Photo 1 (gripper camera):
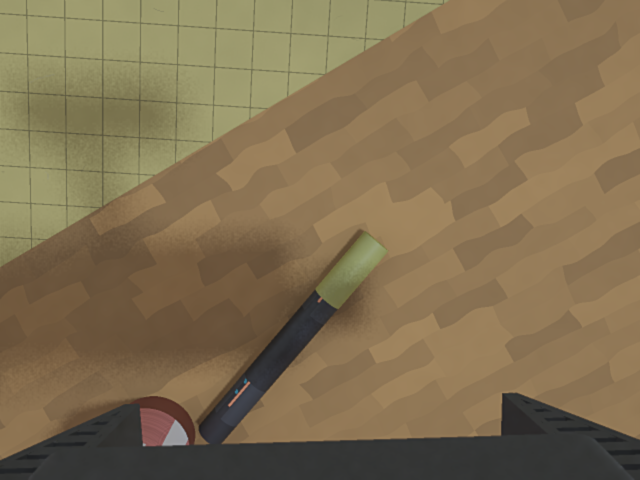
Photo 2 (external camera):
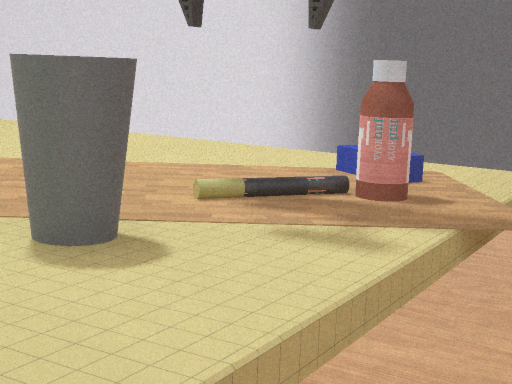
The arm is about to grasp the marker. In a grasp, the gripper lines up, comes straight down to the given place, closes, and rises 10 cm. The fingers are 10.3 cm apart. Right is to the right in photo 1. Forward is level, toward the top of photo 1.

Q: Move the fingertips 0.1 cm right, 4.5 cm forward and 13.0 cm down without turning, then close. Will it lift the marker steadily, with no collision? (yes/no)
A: no
